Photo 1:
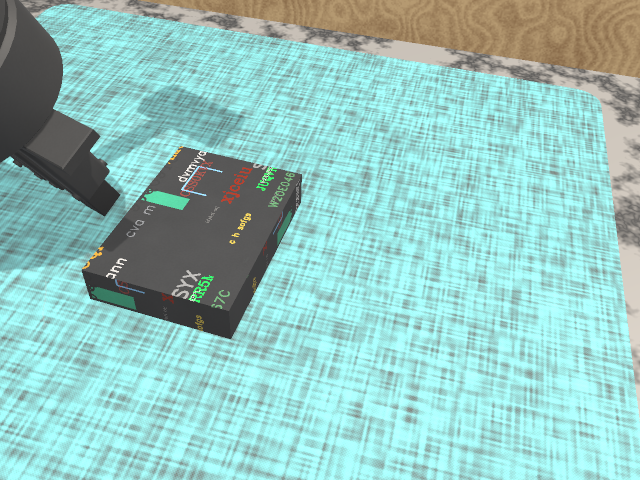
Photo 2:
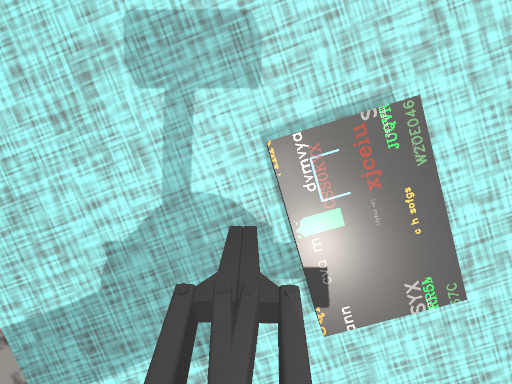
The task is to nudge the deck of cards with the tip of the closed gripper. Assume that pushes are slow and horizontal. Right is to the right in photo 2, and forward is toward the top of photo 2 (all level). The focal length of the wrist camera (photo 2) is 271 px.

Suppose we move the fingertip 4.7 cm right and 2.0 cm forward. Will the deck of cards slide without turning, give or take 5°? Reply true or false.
false

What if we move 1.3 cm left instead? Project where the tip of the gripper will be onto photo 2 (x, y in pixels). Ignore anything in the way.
(218, 236)
